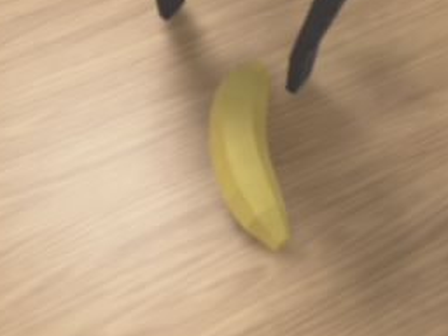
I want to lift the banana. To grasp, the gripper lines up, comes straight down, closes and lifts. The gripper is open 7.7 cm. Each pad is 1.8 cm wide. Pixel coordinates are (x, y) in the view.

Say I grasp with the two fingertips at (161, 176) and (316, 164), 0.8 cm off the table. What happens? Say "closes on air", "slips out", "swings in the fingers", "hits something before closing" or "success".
success
